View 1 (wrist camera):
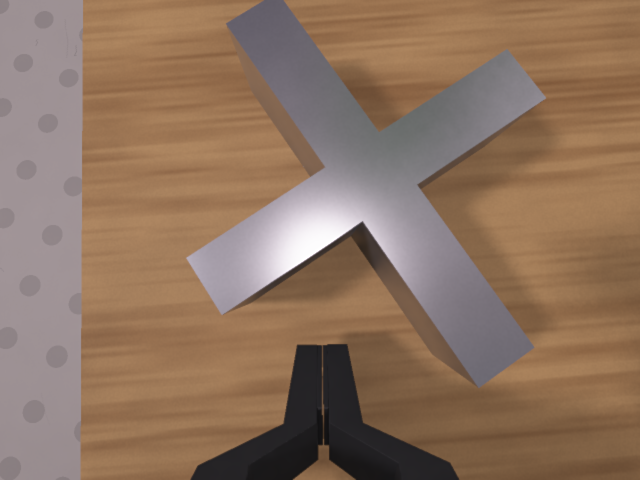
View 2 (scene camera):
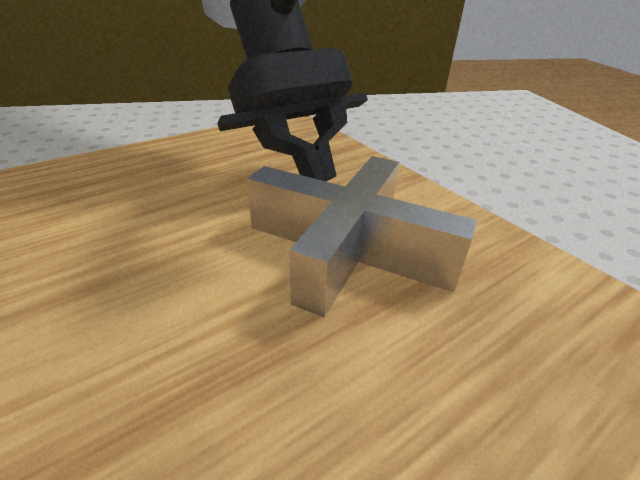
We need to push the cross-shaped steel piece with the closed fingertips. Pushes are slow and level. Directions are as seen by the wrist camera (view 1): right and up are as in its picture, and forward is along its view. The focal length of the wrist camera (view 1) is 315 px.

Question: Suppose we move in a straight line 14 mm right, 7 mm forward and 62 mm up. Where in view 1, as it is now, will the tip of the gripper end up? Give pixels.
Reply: (362, 175)

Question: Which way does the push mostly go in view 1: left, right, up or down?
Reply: up

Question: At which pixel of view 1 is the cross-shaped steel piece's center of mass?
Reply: (362, 192)

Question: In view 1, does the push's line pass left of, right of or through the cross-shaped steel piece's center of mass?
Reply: Through it

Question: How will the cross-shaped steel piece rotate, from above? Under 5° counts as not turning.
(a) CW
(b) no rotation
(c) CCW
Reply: b

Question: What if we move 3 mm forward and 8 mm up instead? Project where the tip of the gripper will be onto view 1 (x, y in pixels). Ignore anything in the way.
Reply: (322, 337)

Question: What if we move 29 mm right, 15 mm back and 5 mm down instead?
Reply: (429, 403)
